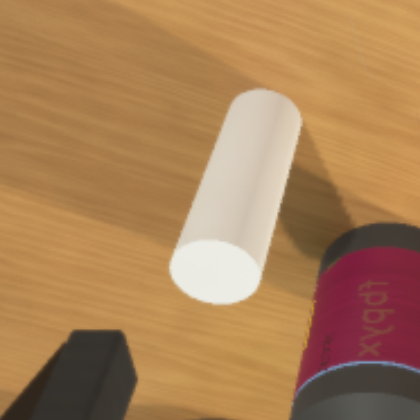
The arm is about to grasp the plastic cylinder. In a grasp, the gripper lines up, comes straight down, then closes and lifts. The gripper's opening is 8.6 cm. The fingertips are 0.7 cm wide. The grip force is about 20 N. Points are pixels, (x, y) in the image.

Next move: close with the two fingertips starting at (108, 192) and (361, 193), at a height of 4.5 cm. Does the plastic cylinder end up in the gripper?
Yes
